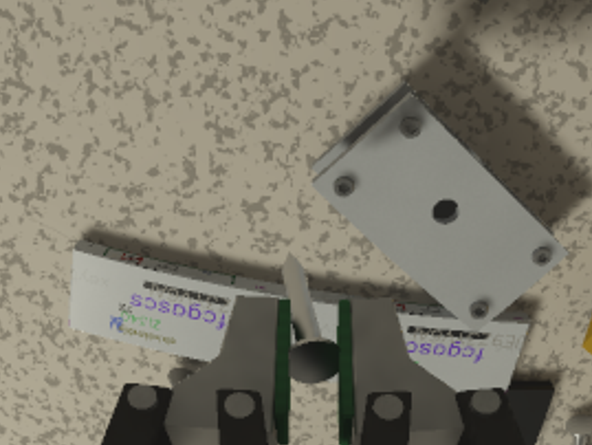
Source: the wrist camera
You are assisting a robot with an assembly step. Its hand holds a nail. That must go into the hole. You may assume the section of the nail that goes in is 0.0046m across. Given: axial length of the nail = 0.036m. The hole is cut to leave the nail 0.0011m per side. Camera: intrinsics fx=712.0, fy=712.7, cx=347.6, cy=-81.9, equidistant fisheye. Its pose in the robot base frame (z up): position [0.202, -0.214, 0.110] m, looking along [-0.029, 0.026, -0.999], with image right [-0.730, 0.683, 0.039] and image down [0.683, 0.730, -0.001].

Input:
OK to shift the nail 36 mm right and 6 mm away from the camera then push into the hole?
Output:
Not yet. Tilt the nail's back end 7.4 degrees left and 7.0 degrees towards the camera, pivoting on its tip. Then make that move, and push it straight in.

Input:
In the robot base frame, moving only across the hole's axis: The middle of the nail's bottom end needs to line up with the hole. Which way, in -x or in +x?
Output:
-x

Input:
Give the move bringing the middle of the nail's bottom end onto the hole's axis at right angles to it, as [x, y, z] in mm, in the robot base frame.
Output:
[-26.6, 25.5, 0.0]

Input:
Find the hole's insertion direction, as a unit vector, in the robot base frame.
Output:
[0.00, 0.00, -1.00]

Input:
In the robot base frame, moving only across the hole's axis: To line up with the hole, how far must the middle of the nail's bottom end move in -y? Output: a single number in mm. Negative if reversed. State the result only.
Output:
-26

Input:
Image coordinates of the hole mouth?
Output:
(445,211)

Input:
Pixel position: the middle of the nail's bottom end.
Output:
(289,253)

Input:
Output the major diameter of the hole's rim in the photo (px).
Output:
28 px

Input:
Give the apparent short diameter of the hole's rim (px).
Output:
25 px

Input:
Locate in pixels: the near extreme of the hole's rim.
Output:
(444,199)

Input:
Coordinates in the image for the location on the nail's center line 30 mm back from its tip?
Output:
(308,340)

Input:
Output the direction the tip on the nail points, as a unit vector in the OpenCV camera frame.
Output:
[-0.19, -0.10, 0.98]

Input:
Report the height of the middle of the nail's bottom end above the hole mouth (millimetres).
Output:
22 mm

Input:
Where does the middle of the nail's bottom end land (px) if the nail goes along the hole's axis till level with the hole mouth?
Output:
(292,213)

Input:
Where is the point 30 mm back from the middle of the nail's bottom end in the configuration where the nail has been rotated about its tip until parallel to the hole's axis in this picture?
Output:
(282,328)

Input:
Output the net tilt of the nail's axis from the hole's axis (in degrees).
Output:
10.2 degrees
